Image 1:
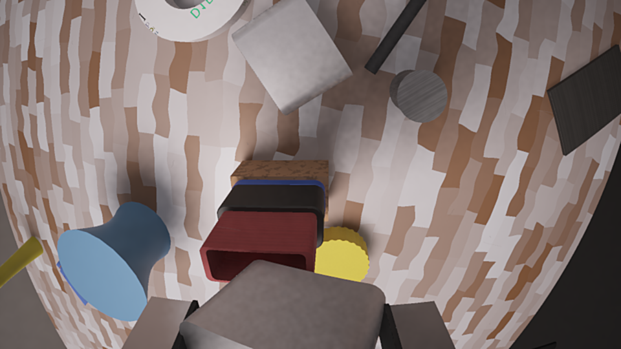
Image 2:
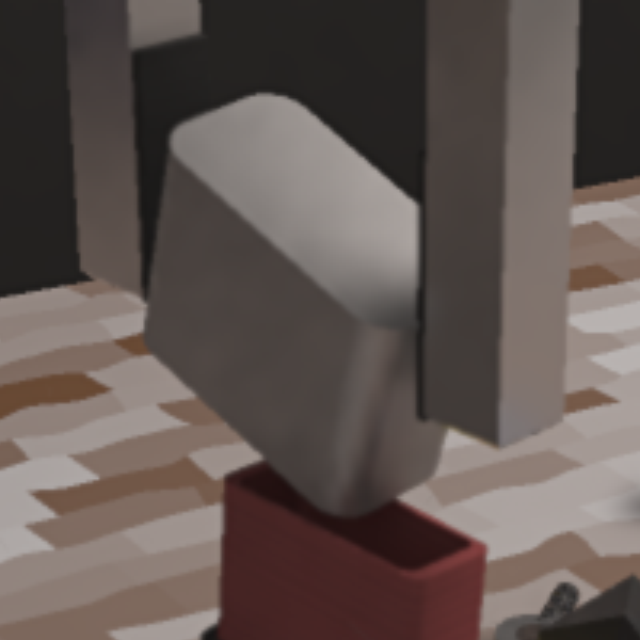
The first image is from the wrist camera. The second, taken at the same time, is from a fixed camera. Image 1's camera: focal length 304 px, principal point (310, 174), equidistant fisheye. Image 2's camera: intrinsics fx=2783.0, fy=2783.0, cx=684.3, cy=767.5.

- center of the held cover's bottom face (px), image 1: (312, 300)
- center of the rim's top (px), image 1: (255, 268)
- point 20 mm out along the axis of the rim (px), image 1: (240, 313)
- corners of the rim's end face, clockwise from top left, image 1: (198, 246), (313, 251), (313, 287), (207, 280)
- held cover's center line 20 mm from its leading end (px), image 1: (284, 342)
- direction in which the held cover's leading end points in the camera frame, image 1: [0.36, -0.21, 0.91]
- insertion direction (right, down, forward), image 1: [0.06, -0.37, 0.93]
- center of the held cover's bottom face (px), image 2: (289, 399)
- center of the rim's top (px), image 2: (354, 512)
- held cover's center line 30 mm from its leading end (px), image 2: (324, 231)
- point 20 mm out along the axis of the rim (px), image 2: (363, 374)
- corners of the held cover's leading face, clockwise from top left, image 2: (125, 331), (244, 277), (454, 467), (338, 530)
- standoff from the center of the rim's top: 8 mm
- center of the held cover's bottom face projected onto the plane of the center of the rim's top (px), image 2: (287, 450)
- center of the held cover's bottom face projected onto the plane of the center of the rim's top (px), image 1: (313, 284)
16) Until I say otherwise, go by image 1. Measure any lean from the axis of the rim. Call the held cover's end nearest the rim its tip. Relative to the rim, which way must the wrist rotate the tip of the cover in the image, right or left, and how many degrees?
Left, 19 degrees
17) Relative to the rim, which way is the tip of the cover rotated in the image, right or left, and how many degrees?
Right, 19 degrees
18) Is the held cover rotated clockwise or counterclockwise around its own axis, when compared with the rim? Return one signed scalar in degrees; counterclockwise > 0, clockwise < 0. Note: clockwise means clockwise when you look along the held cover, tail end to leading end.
-1
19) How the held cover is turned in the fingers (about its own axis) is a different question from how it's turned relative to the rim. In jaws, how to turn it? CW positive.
-2°
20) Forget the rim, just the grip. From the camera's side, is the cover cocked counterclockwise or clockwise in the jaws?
clockwise
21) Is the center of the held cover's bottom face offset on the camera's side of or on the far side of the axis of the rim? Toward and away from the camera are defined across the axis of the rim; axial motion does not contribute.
far side
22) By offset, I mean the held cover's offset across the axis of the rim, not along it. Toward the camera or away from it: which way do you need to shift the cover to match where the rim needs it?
Toward
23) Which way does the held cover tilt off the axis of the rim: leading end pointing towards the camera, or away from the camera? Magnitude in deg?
away, 5°
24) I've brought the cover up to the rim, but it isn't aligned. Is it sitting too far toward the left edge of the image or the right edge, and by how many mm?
The right edge, 19 mm
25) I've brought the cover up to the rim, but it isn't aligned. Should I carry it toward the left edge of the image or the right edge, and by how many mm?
The left edge, 19 mm
